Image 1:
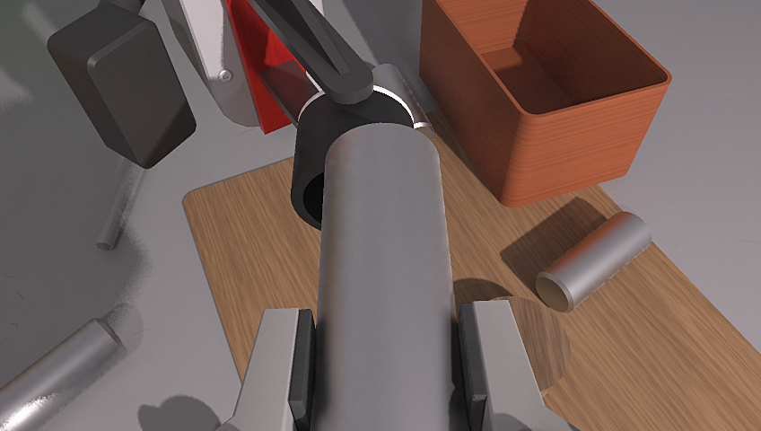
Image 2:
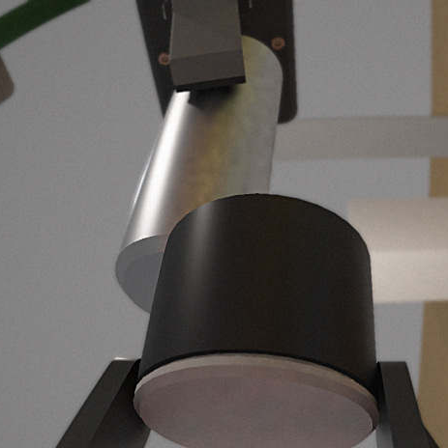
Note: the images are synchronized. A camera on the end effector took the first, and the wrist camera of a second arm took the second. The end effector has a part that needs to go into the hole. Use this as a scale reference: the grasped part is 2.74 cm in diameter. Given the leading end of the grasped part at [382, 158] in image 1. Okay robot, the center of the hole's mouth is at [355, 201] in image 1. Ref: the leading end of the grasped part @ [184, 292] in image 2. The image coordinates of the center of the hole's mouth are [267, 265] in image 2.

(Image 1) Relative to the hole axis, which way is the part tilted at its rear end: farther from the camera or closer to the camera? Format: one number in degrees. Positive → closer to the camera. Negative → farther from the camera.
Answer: 0
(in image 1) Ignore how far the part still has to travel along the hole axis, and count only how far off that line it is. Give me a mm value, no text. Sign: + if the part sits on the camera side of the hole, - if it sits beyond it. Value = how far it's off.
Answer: 16
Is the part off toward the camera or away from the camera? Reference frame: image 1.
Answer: toward the camera
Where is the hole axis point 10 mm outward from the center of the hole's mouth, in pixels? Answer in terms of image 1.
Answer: [354, 231]
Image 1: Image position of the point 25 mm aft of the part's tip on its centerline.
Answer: [384, 243]
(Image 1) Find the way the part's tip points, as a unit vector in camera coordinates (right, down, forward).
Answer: [-0.02, -0.79, 0.61]
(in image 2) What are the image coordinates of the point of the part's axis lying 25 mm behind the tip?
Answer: [204, 195]
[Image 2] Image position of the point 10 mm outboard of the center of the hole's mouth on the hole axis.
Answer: [271, 221]
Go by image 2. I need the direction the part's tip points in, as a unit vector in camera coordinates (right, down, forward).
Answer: [0.00, 0.81, -0.58]
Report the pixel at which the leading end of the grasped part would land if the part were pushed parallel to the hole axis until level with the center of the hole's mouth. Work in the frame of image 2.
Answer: [184, 292]
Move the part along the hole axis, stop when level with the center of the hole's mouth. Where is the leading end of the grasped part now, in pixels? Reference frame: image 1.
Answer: [382, 158]
